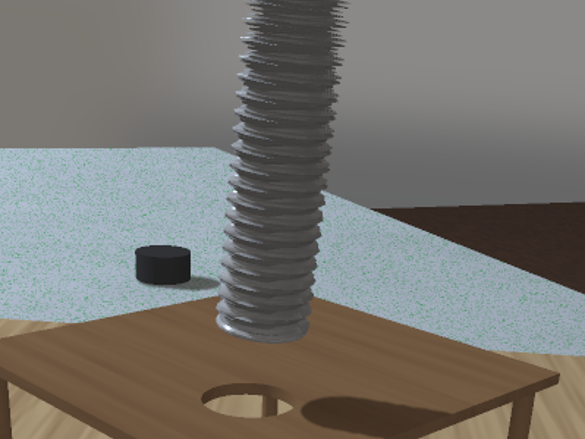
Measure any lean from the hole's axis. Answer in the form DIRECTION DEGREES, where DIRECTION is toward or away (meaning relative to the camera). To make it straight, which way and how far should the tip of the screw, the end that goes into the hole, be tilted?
toward 2

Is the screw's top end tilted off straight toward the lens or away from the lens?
Toward the lens, 2 degrees.

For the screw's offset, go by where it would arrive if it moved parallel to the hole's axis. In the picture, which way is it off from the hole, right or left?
right

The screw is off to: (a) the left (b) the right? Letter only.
b

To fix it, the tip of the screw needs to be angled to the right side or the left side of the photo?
It needs to be angled to the right side.

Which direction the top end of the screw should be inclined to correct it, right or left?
It should be inclined to the left.

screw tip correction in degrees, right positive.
4
